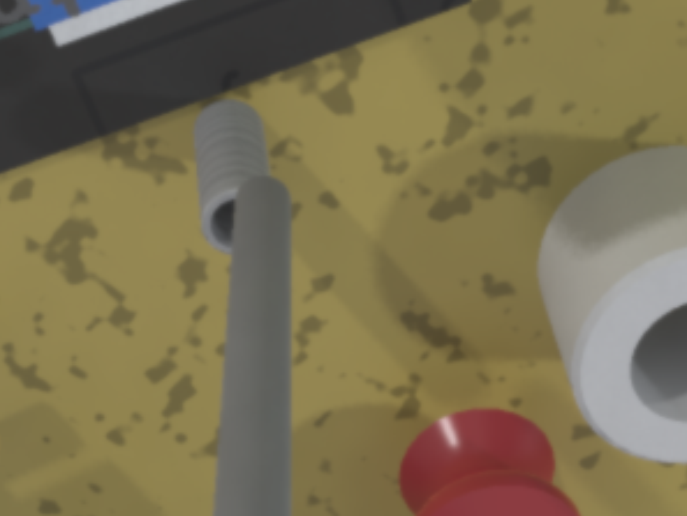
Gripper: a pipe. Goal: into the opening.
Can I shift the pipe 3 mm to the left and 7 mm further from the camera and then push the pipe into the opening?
No. Tilt the pipe's back end 3° to the right and 10° further from the camera, pivoting on its tip. Then make that move, and push it straight in.
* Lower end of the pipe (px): [263, 202]
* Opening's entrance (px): [238, 223]
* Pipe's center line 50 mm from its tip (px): [257, 357]
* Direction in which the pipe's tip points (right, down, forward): [0.01, -0.49, 0.87]
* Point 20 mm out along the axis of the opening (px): [247, 303]
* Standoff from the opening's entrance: 7 mm
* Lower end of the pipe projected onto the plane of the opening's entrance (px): [259, 175]
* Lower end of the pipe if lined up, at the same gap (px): [241, 251]
